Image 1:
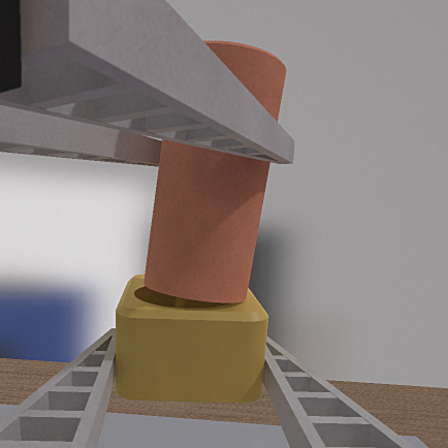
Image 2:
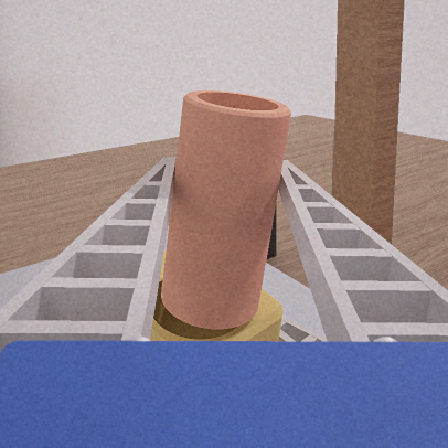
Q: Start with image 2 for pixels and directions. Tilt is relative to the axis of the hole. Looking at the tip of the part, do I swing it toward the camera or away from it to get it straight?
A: Away

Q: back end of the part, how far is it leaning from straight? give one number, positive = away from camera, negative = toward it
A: +6.6°

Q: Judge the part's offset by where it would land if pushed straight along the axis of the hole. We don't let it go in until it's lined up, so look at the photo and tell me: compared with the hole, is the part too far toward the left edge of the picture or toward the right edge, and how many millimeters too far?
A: Toward the right edge, 4.5 mm

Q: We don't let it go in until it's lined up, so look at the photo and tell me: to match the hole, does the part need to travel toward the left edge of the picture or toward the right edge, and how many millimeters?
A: Toward the left edge, 4.5 mm

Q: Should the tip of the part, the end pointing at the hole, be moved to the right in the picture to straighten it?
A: Yes
